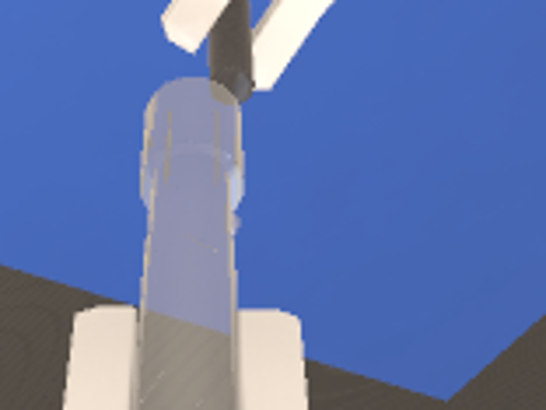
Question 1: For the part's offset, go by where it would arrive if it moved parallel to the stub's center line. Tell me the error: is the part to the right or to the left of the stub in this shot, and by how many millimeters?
To the left, 6.4 millimeters

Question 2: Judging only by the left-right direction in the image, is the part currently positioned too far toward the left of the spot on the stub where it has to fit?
Yes

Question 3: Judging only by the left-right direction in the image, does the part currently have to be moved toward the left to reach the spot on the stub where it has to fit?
No

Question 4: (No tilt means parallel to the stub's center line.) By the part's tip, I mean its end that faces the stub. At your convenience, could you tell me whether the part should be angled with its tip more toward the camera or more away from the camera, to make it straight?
Toward

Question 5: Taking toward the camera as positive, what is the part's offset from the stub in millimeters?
-1.7 mm
